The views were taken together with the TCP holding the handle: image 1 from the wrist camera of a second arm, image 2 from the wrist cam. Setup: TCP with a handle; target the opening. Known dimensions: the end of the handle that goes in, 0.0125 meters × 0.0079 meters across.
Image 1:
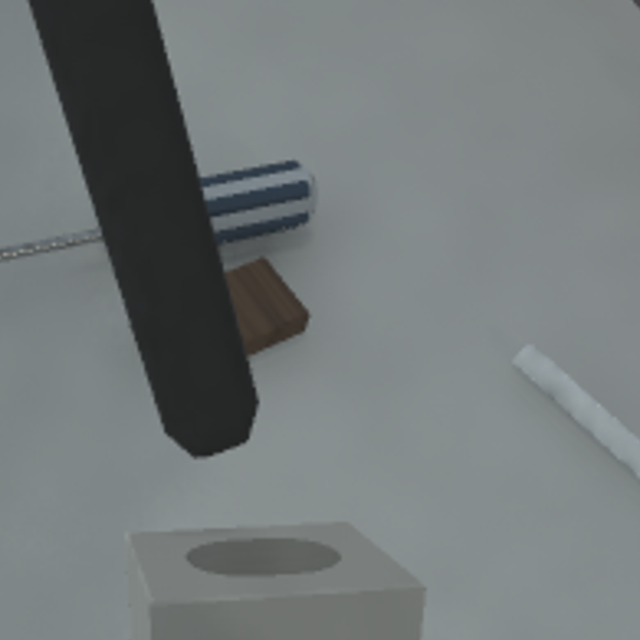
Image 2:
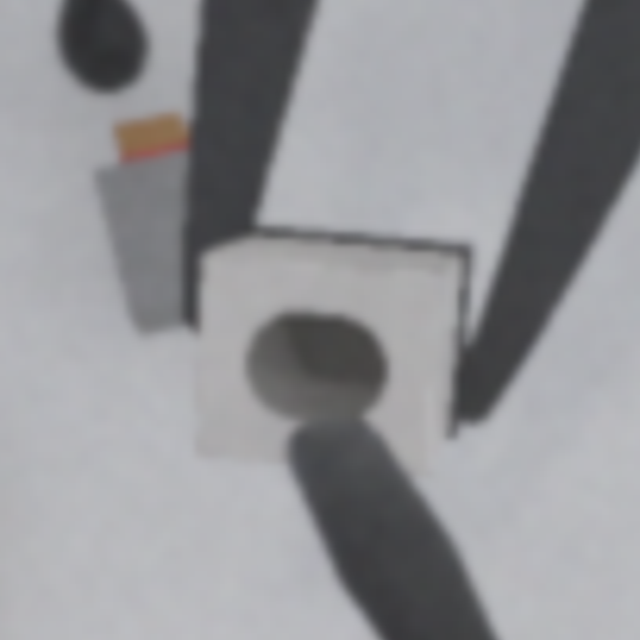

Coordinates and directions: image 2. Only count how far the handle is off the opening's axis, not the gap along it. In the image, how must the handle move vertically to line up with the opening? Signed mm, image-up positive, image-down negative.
+7.6 mm

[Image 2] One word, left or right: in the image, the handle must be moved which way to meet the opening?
left

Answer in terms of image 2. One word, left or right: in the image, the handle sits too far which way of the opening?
right

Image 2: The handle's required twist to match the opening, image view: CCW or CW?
CW

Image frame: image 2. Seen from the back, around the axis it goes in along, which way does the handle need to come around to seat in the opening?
Clockwise

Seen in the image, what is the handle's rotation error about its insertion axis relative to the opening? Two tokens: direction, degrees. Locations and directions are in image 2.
anticlockwise 7.6

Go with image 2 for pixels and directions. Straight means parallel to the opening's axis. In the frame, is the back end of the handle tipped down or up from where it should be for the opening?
down

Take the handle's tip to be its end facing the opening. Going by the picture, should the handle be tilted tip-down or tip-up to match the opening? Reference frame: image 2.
tip-down

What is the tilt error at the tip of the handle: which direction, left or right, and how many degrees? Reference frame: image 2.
Left, 16.0°

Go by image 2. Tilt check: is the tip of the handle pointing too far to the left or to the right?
left
